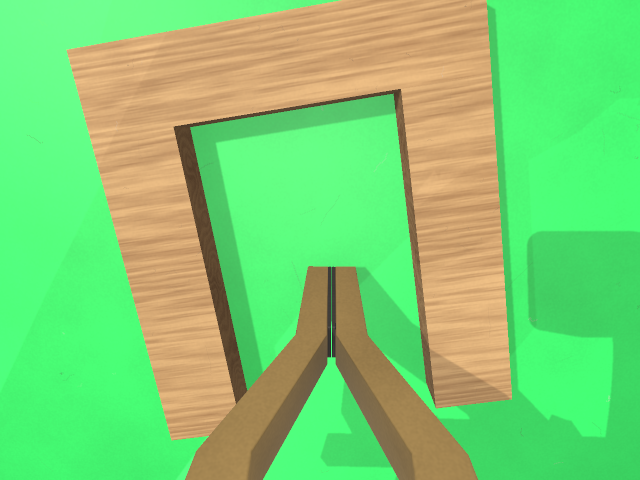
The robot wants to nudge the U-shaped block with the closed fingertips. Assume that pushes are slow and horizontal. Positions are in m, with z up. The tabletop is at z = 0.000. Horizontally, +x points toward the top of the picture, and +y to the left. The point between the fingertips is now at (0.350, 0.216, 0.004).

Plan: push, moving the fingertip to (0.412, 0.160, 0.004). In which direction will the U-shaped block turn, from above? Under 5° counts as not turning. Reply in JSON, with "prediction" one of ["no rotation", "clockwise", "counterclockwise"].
{"prediction": "counterclockwise"}
